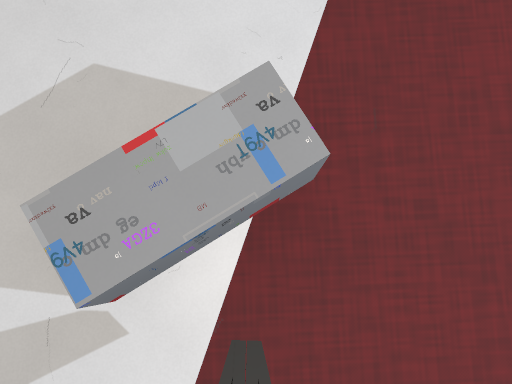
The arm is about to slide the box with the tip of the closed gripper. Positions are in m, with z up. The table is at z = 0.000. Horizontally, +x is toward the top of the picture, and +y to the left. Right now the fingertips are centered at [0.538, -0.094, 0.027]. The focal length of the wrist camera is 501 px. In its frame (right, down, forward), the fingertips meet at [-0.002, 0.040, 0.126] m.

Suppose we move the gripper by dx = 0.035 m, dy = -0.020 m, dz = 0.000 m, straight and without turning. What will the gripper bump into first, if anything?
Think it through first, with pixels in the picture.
Path of the gripper's tip: [246, 350] to [322, 214]
Height above the table: 0.027 m to 0.027 m
Nothing is in the way.
Answer: Nothing
